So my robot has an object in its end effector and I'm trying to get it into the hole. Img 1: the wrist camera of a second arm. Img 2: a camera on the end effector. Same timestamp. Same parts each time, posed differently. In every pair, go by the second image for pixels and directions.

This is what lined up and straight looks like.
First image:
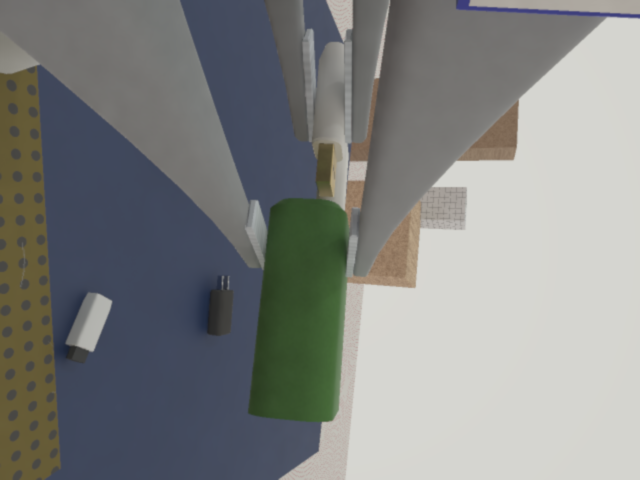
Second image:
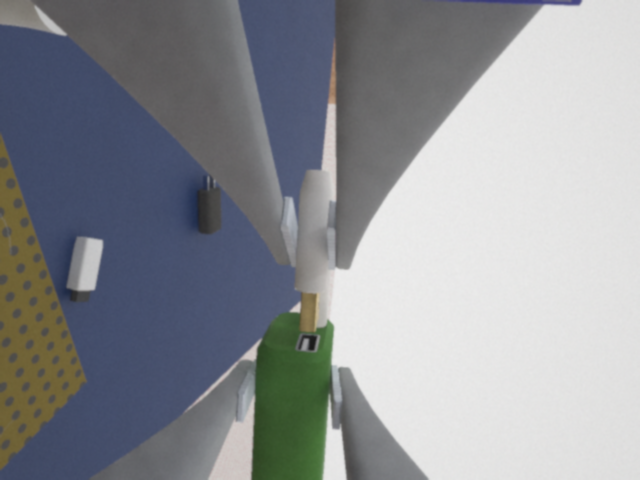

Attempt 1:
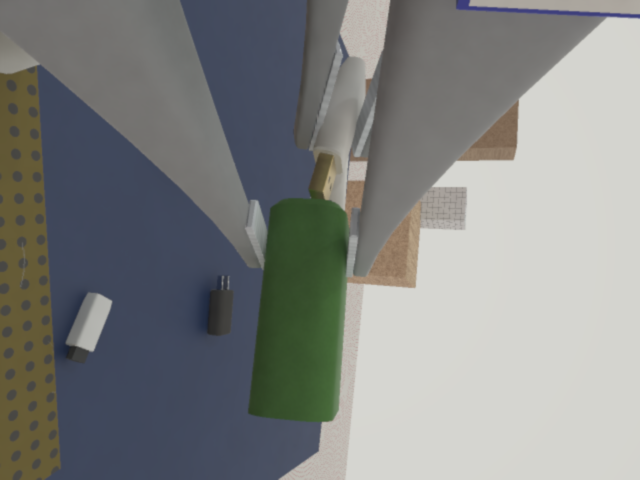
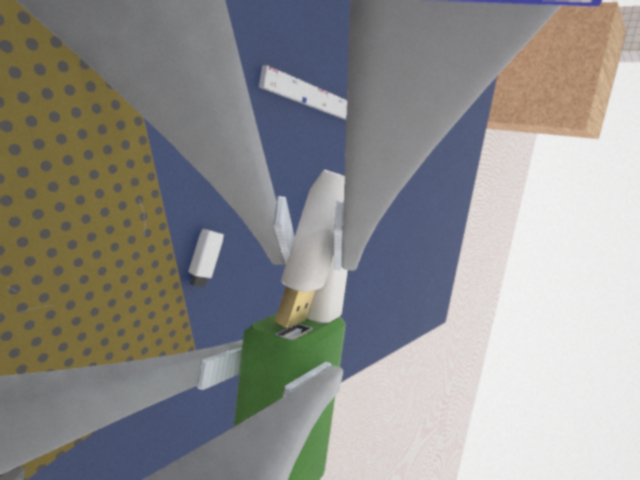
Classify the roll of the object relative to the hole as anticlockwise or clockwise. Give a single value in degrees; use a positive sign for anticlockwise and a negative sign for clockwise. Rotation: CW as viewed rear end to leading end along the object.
0
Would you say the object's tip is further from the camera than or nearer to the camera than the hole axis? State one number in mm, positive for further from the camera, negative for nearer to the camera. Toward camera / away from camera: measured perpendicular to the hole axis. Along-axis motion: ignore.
+1.0
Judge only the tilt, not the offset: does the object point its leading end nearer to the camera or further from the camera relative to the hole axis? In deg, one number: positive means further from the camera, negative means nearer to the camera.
+2
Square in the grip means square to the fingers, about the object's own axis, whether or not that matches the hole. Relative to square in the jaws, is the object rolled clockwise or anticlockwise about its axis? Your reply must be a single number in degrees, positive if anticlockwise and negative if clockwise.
-22

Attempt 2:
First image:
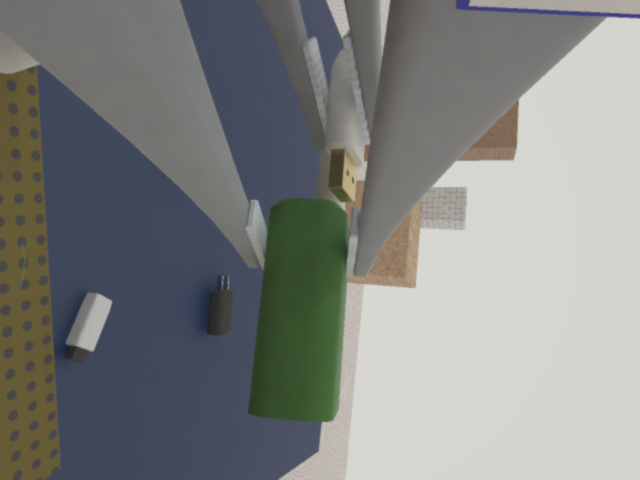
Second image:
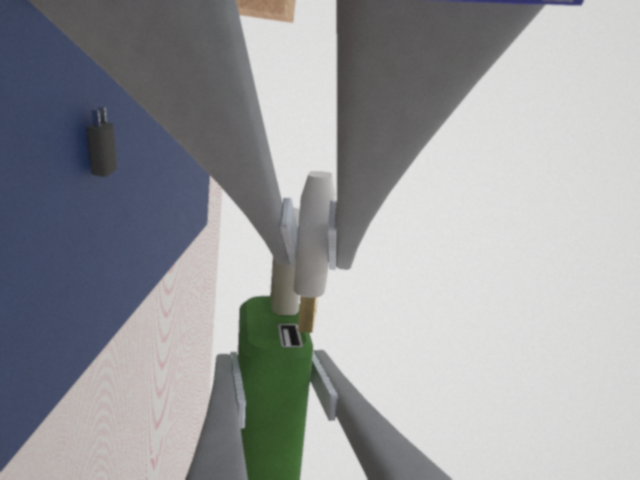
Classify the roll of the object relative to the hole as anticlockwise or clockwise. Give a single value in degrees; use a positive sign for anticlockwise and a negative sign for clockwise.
-15
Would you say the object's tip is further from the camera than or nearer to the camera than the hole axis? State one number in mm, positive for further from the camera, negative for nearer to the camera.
+0.8
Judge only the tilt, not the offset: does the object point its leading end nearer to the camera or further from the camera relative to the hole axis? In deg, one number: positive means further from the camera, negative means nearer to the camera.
-1
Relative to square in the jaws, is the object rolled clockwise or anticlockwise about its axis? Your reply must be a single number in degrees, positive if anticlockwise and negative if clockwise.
0

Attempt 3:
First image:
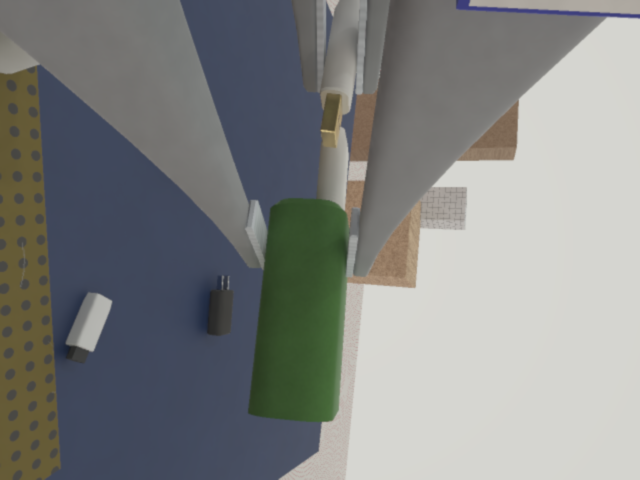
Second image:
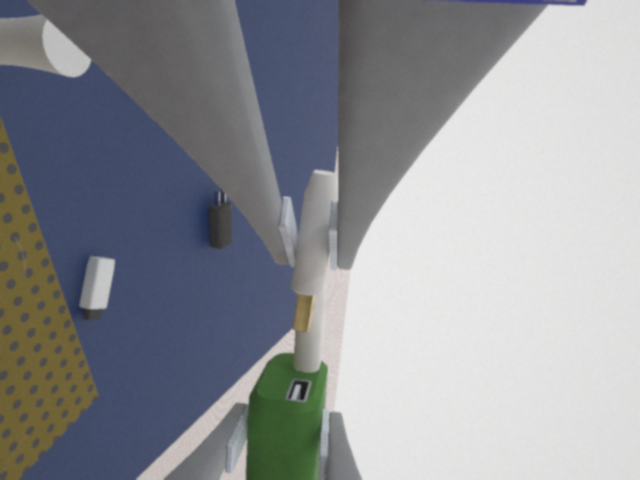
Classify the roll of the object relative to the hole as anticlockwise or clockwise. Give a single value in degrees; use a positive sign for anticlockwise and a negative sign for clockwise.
+2
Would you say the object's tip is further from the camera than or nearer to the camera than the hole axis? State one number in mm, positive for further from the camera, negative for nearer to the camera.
0.0
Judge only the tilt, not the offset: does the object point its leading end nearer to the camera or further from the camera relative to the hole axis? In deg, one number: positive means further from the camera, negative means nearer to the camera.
+4
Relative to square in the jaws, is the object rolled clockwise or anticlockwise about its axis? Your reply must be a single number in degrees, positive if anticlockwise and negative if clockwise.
0

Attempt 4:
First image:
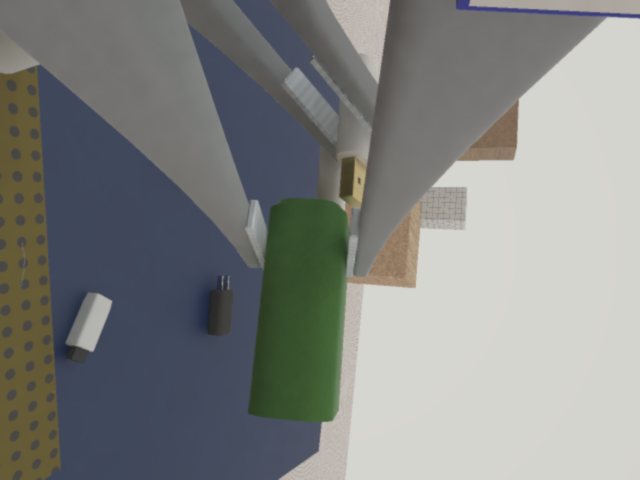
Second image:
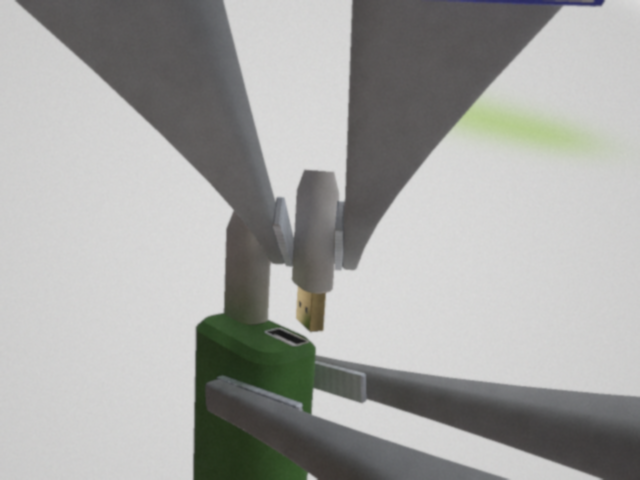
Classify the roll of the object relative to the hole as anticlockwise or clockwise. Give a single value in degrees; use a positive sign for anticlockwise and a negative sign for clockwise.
-22
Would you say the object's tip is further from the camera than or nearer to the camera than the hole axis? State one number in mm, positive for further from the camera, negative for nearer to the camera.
+6.0
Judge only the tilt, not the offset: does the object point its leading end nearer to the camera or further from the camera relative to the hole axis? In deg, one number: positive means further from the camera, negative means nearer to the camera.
0
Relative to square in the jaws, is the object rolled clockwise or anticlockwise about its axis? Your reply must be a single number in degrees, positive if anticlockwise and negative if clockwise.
+27
